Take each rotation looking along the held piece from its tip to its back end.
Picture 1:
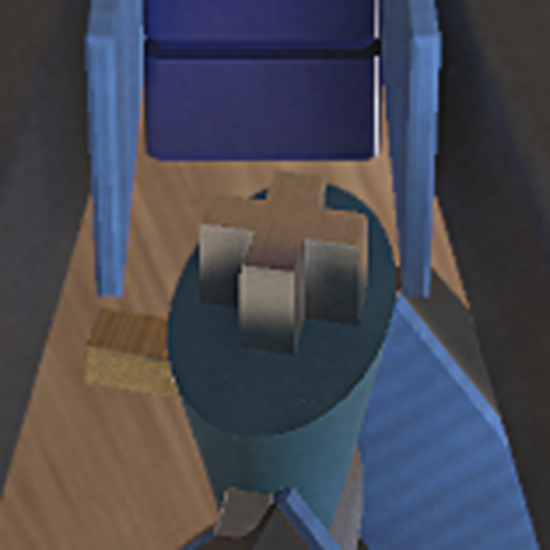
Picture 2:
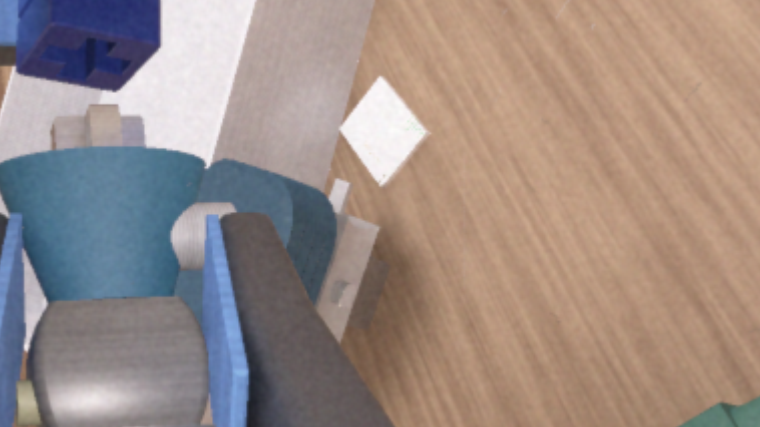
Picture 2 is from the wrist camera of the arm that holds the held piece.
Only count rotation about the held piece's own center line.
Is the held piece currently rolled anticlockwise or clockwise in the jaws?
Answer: anticlockwise
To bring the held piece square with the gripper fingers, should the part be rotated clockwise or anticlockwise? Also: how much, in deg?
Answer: clockwise, 10°
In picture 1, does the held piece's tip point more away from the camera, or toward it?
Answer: toward
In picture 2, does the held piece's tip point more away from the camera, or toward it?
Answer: away
